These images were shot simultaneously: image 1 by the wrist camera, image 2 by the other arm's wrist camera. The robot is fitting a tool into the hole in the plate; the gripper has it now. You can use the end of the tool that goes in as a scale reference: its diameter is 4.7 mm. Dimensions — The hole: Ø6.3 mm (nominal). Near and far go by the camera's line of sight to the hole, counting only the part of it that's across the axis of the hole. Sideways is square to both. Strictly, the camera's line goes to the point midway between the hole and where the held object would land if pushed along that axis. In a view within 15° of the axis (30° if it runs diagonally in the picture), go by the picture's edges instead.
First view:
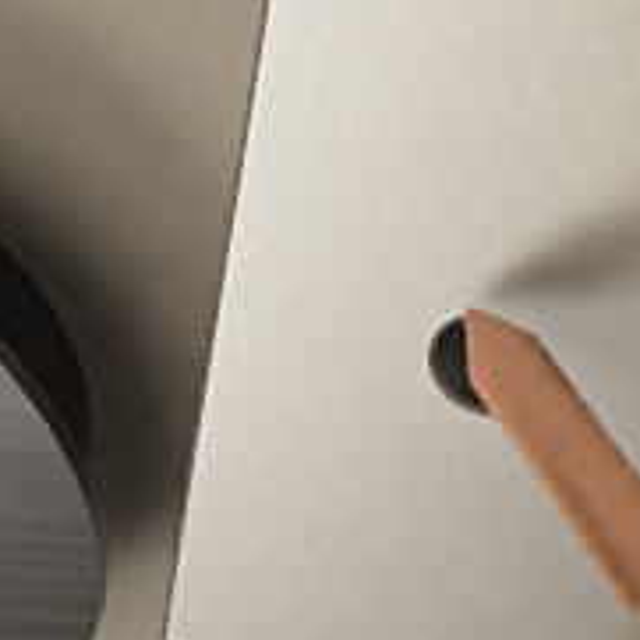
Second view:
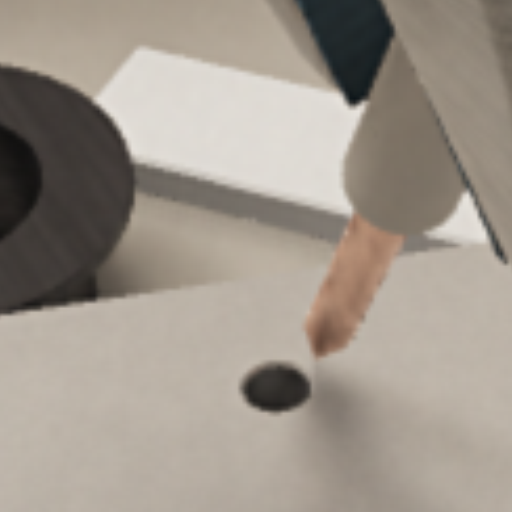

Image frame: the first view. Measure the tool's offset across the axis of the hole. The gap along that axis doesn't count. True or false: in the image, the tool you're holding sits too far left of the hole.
True

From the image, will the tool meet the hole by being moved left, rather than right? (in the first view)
No

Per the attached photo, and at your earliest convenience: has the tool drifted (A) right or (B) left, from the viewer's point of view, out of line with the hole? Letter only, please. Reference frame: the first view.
B

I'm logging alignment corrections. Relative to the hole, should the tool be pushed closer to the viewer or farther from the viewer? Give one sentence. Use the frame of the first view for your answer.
It should be pushed farther from the viewer.

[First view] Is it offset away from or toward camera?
Toward

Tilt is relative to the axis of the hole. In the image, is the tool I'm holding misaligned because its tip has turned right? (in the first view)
No
